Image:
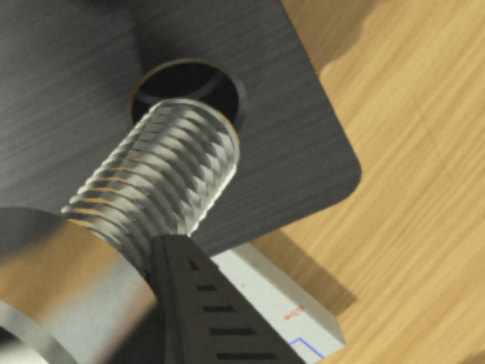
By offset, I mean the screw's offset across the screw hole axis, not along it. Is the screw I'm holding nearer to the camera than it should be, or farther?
It's farther than it should be.
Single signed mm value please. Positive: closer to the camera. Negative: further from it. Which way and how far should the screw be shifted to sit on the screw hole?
2.0
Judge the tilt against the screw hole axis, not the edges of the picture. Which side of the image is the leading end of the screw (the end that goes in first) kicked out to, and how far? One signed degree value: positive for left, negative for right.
-30°
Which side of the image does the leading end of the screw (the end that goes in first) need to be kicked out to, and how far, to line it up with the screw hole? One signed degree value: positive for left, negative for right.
30°
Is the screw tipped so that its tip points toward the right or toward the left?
Its tip points toward the right.
